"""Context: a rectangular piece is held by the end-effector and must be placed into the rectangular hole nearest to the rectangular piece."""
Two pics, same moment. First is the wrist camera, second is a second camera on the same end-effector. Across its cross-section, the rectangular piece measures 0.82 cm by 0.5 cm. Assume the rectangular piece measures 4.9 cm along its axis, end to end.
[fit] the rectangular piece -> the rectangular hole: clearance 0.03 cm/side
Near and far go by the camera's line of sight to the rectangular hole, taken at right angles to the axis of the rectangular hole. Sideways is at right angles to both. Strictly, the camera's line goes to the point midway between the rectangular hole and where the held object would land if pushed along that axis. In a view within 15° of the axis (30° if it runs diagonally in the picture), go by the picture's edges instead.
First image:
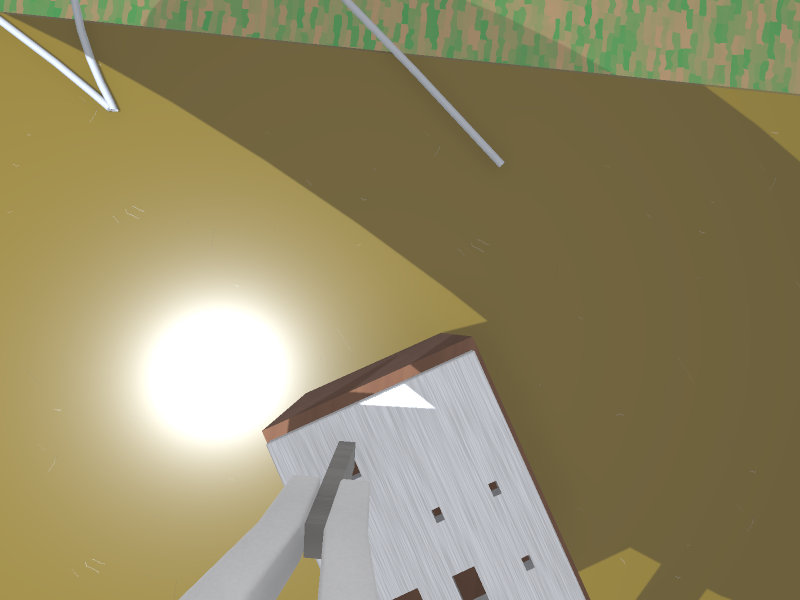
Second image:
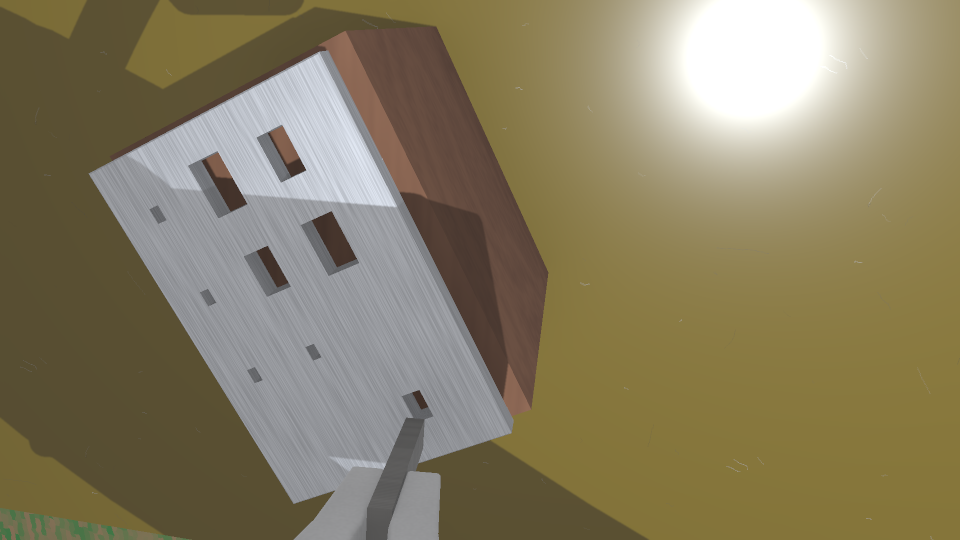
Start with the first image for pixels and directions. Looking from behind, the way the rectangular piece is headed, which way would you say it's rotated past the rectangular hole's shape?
Clockwise.
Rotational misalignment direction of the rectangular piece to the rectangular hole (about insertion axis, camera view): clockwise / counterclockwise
clockwise
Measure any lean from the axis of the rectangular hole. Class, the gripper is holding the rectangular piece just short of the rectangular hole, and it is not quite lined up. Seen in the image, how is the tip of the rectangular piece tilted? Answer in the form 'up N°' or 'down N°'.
up 11.1°
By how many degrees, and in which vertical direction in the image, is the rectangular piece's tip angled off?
11.1° up
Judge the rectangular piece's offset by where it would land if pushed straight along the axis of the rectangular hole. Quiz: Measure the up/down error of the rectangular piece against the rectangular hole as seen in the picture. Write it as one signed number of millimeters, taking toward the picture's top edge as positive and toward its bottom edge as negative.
+5 mm
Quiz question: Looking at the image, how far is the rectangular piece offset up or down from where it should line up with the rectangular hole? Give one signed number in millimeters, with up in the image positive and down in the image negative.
+5 mm
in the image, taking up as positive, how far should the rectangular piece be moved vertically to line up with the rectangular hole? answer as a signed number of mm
-5 mm
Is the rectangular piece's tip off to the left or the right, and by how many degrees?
The right, 4.9°
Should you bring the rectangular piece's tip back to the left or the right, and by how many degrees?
The left, 4.9°
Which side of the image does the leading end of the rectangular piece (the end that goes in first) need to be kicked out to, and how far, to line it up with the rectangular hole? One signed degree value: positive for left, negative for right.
4.9°
